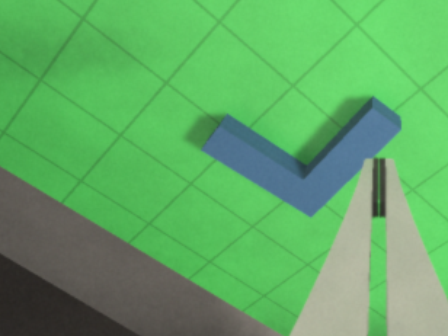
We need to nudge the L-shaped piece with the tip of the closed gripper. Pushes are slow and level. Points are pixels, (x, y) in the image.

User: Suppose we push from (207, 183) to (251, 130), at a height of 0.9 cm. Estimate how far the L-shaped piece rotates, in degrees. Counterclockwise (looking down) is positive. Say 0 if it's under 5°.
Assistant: -26
